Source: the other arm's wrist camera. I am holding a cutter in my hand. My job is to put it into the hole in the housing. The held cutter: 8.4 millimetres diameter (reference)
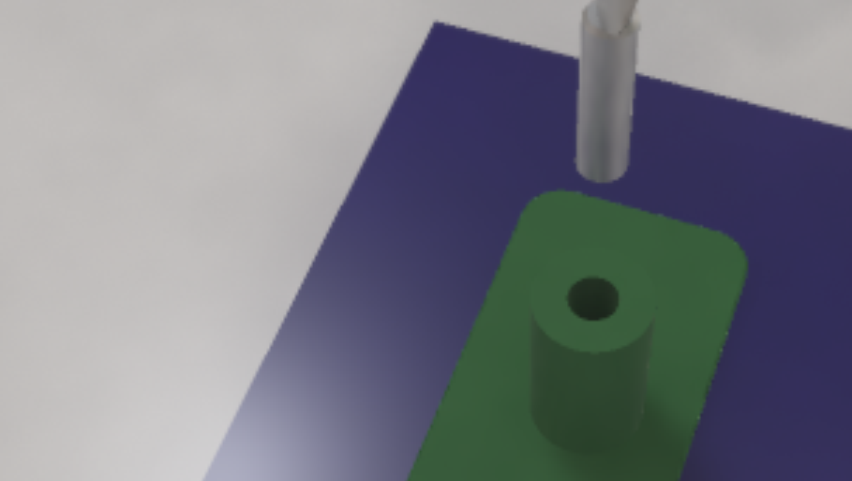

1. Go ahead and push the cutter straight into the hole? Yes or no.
Yes. It's lined up and straight, so guide it straight in.
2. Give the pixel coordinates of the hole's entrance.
(593,298)
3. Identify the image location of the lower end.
(601,165)
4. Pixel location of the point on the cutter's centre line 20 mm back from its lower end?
(606,83)
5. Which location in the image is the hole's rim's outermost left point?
(567,297)
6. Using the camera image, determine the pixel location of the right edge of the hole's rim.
(619,300)
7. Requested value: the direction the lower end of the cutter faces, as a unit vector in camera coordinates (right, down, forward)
[0.00, 0.55, 0.84]
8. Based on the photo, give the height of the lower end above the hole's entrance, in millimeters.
39.0
